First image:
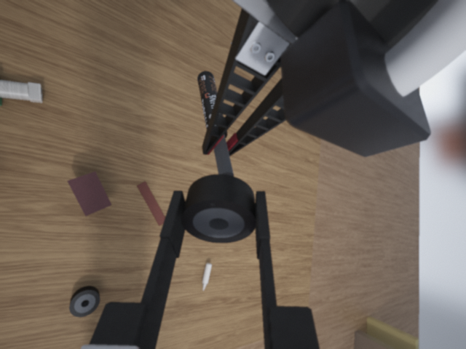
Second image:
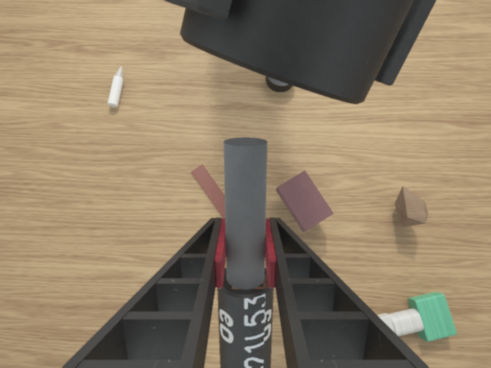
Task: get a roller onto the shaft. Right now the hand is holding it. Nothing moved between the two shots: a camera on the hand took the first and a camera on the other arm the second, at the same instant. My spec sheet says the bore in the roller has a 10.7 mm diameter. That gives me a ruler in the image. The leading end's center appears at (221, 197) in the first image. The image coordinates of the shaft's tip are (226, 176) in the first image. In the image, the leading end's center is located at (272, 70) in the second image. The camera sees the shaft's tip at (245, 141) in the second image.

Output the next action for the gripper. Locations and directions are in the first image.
Swing the roller's tail end 11° right and 16° farther from the camera, pivoting on its leading end. Move the roller 6 mm right and 2 mm farther from the camera. Then slide it straight on.
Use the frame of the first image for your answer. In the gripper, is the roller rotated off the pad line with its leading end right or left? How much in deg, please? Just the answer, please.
0°
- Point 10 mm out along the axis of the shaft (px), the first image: (229, 190)
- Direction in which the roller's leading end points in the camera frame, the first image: [0.03, -0.68, 0.73]
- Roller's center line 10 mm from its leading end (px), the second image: (290, 19)
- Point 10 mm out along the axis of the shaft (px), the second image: (245, 94)
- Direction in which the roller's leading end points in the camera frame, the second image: [-0.32, 0.86, 0.40]
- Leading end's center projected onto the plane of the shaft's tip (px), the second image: (270, 139)
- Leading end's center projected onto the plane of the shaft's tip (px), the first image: (217, 176)
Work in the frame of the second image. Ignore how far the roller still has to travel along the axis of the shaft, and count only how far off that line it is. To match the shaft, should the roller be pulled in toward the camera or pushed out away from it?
Pulled in
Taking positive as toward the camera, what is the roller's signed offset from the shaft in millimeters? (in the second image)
-2 mm
